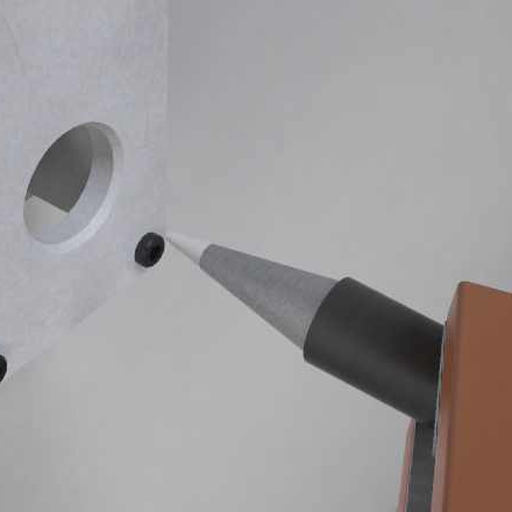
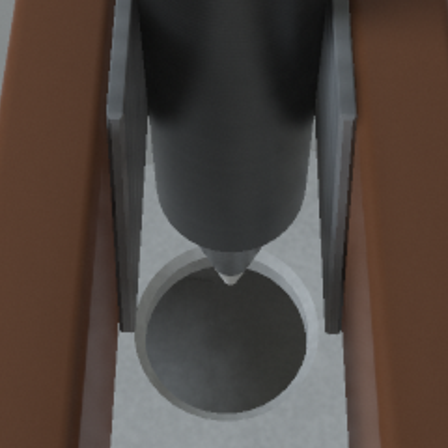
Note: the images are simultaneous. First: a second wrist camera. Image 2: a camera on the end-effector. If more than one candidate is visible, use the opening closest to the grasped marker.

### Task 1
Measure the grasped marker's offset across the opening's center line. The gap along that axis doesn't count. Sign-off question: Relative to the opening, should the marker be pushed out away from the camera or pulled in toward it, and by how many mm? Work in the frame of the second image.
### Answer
In toward the camera, 0.8 mm
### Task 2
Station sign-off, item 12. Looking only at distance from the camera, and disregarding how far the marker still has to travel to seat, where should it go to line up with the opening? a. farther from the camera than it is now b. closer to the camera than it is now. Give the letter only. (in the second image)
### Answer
b
